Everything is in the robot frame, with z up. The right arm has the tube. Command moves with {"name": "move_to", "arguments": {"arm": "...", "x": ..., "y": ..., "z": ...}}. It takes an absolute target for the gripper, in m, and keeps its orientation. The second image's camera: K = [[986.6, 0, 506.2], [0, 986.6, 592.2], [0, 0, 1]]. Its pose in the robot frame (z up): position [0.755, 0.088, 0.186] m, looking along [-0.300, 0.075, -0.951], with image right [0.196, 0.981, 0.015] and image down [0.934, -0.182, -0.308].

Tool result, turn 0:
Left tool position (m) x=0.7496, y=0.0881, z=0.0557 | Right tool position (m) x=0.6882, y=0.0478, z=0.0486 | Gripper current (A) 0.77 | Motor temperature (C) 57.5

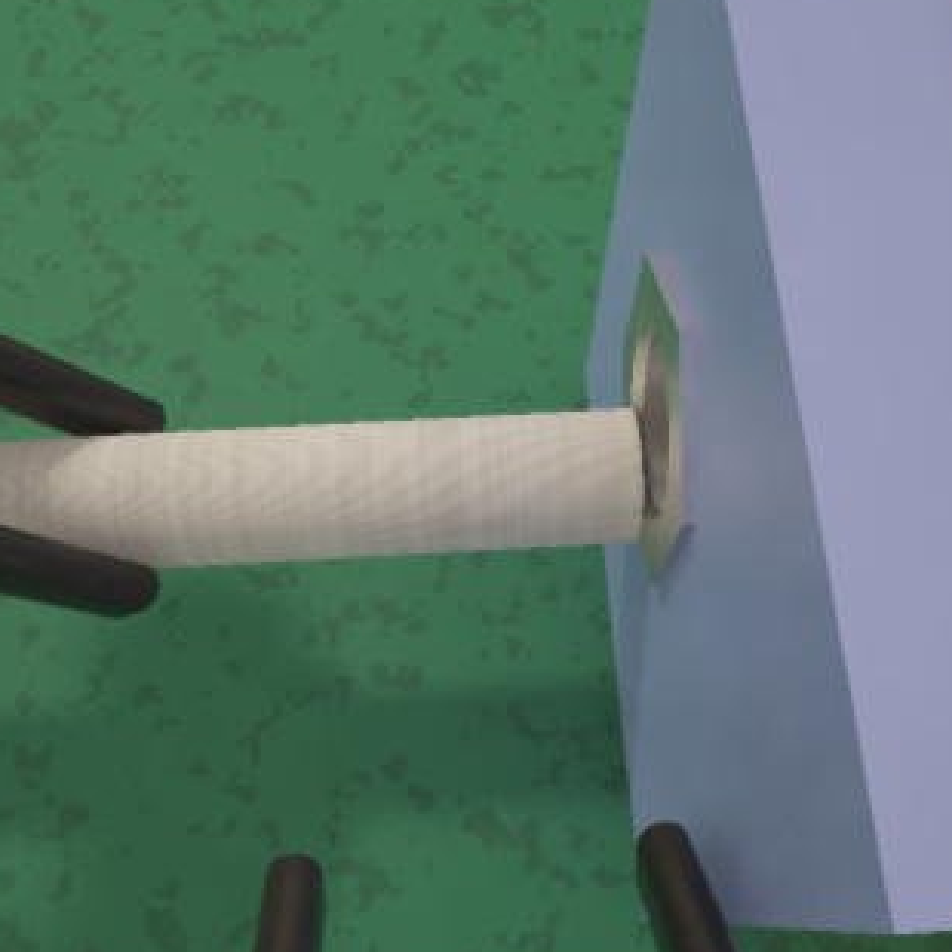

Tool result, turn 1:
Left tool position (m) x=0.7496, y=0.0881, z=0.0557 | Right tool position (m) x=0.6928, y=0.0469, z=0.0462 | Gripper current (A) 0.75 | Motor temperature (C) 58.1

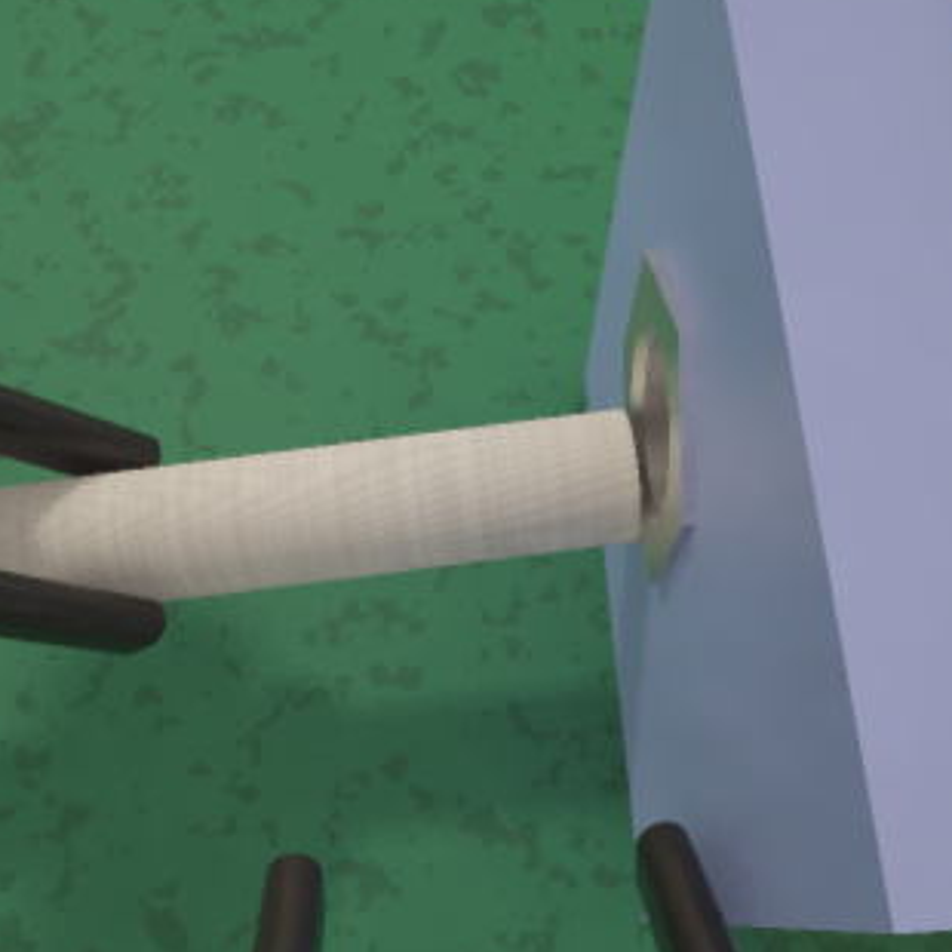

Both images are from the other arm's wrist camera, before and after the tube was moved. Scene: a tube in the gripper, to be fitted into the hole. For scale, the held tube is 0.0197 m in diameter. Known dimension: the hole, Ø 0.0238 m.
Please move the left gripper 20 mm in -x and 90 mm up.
{"name": "move_to", "arguments": {"arm": "left", "x": 0.7296, "y": 0.0881, "z": 0.1457}}
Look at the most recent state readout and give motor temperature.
58.1 C
